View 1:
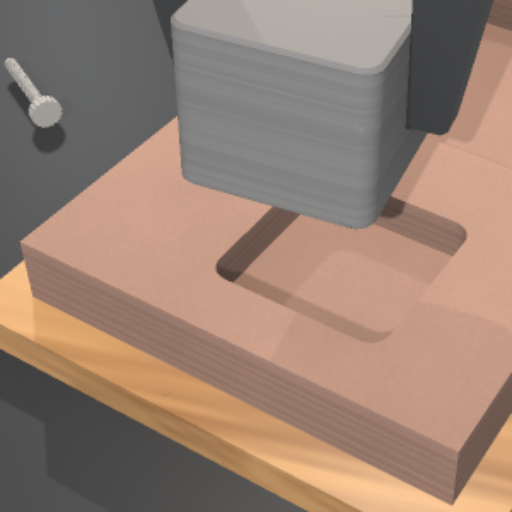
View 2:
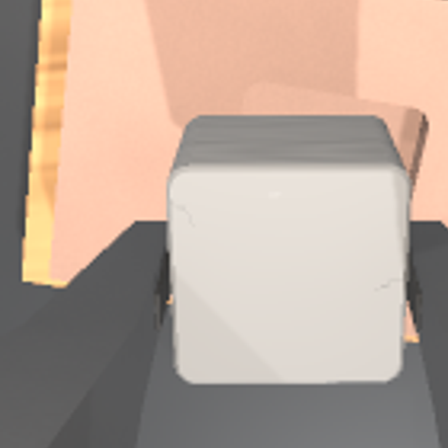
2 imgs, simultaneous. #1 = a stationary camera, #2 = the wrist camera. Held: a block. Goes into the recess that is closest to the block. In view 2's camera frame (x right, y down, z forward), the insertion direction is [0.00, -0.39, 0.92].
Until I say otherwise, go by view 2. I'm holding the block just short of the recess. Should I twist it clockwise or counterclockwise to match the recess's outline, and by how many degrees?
Clockwise, 10 degrees.
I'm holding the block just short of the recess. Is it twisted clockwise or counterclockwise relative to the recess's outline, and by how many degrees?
Counterclockwise, 10 degrees.
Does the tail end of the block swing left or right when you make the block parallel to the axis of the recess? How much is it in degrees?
Left, 1°
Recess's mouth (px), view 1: [344, 249]
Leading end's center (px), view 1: [311, 150]
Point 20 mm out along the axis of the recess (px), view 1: [345, 163]
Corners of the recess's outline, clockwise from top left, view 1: [206, 270], [314, 165], [474, 229], [378, 349]
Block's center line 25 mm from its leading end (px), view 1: [313, 23]
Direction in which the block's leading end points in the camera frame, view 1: [-0.06, 0.77, 0.64]
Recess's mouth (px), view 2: [322, 183]
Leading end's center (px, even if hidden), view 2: [286, 211]
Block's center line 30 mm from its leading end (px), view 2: [289, 280]
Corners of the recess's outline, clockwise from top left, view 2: [246, 78], [433, 110], [392, 279], [218, 252]
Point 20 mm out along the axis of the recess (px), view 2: [326, 221]
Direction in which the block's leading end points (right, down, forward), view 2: [-0.01, -0.37, 0.93]
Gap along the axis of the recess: 19.5 mm
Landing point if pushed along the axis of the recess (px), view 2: [286, 175]
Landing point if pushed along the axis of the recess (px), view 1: [311, 234]
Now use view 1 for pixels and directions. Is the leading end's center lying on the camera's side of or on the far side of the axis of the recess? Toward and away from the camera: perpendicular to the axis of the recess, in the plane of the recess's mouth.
Far side
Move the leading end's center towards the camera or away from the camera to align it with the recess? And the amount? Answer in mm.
Towards, 4.2 mm
